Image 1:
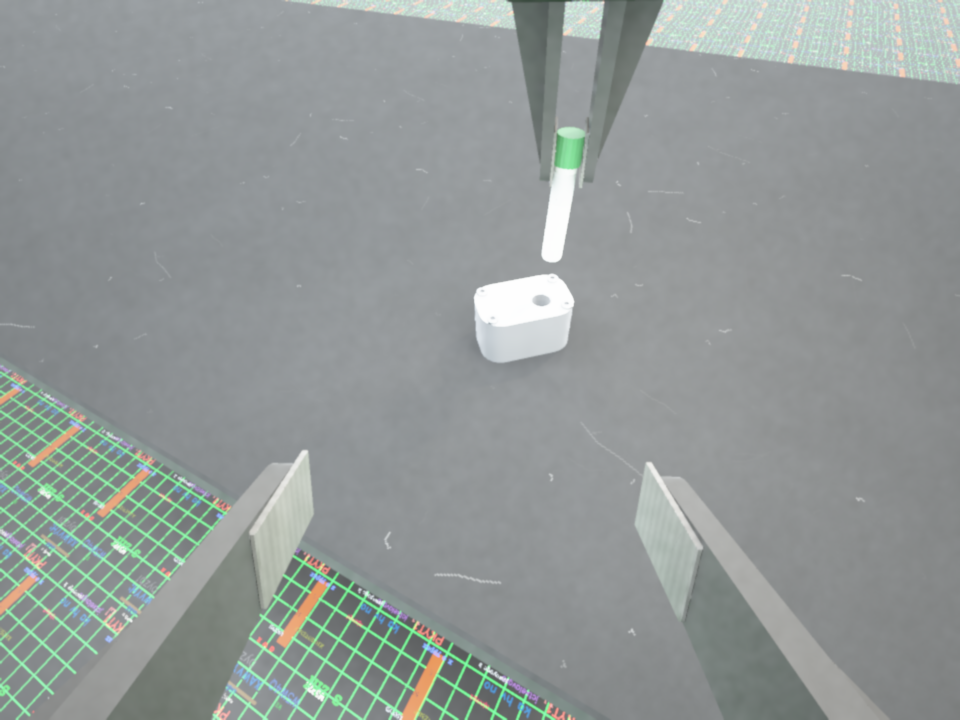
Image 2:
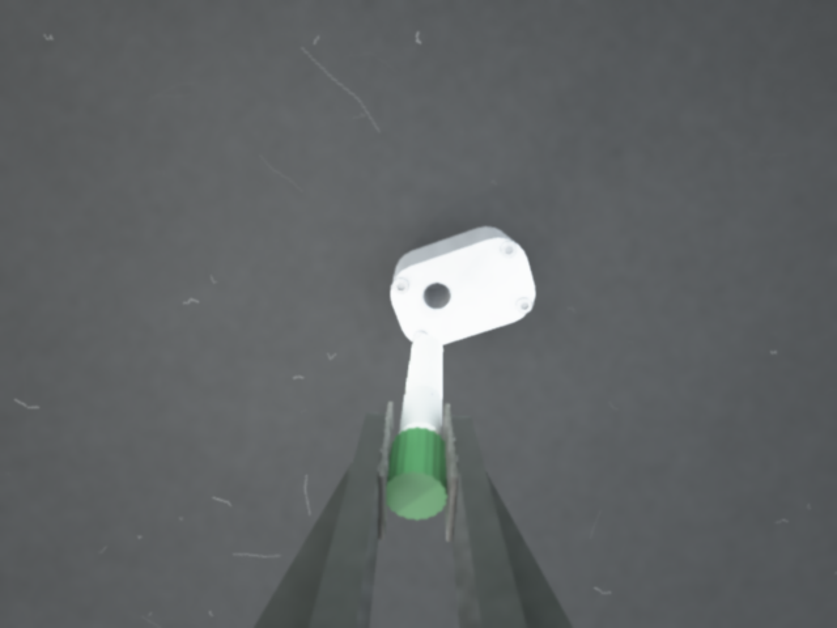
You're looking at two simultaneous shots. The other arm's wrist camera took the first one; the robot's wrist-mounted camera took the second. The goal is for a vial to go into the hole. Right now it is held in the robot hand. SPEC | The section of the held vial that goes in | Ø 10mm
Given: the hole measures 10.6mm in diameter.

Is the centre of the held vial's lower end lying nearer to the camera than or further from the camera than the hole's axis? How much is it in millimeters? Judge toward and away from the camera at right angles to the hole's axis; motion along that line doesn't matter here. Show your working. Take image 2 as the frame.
Image 2: leading end at (427, 347), hole at (437, 296)
Image 1: leading end at (551, 256), hole at (541, 299)
Let g be the gap along the axis, d the offset away from image 2's camera, and s the offset to the right in image 2
s ≈ -4.9 mm
In image 2 it looks 16.4 mm out along the axis: 0.3 g + 0.95 d + 0.05 s = 16.4
In image 1 it looks 22.7 mm out along the axis: 0.74 g + 0.66 d - 0.1 s = 22.7
Solving: g = 20.0 mm, d = 11.2 mm
Final answer: 11.2 mm further
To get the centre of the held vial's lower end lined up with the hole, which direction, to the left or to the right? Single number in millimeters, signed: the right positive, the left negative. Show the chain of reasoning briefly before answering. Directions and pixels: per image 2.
Leading end at (427, 347), hole at (437, 296)
Gap along the axis ≈ 20.0 mm
Pushed straight in, it lands at (426, 325)
Its miss has a component of 13.0 px to the left
Scale that way ≈ 2.65 px/mm
Offset = 13.0 / 2.65 = 4.9 mm
Final answer: 4.9
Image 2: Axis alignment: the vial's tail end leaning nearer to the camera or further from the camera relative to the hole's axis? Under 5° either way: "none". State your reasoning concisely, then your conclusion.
If it were straight, the vial would be seen about 24° from end-on
It's seen about 27° from end-on
Its tail end leans 27 - 24 = 3° further from the camera, so its leading end points nearer to the camera
Final answer: none
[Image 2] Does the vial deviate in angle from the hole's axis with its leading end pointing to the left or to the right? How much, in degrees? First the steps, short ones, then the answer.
Leading end at (427, 347)
50 mm back along its center line: (419, 448)
If it were straight, that would be at (431, 438)
The difference has a component of 13.3 px to the left
At about 4.42 px/mm, that's 13.3 / 4.42 = 3.0 mm
Its tail end leans asin(3.0 / 50) = 3° that way, so its leading end points to the right
Final answer: 3° right
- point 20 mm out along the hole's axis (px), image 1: (543, 270)
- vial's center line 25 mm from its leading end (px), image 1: (558, 213)
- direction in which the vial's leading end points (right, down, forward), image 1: [-0.03, 0.70, 0.72]
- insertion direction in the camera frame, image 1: [0.03, 0.66, 0.75]
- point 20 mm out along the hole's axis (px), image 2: (439, 315)
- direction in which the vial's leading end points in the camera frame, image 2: [0.06, -0.39, 0.92]
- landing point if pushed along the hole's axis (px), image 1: (548, 285)
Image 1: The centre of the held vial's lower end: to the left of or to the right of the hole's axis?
right
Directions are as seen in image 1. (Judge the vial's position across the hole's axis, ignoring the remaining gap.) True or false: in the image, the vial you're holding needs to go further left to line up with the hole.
True
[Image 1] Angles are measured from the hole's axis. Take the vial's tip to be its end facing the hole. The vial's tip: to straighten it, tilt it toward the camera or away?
Away, by 3°.
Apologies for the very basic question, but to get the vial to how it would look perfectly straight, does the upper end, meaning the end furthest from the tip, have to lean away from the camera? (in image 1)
No
